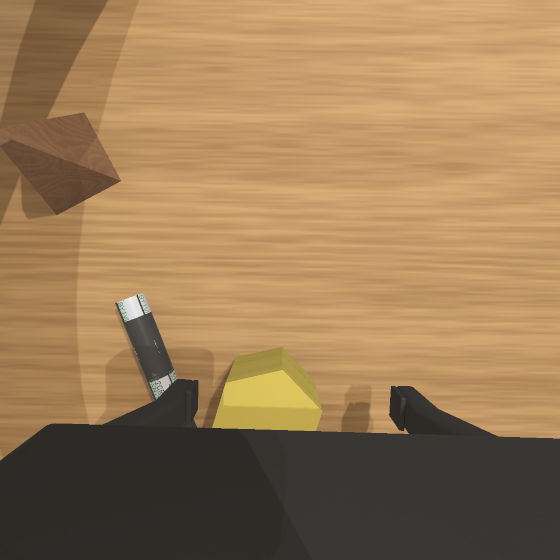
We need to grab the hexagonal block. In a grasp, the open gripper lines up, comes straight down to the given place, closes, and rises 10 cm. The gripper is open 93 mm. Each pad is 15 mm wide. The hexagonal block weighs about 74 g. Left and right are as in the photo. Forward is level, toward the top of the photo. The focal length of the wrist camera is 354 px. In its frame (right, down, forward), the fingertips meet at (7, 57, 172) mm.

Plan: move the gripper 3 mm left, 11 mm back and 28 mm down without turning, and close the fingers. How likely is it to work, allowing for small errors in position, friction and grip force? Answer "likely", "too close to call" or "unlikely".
likely

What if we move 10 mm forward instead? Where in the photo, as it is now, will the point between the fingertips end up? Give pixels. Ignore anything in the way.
(294, 378)

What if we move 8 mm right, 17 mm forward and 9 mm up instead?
(312, 370)

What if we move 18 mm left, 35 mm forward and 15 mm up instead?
(254, 334)

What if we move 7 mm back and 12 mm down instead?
(293, 401)
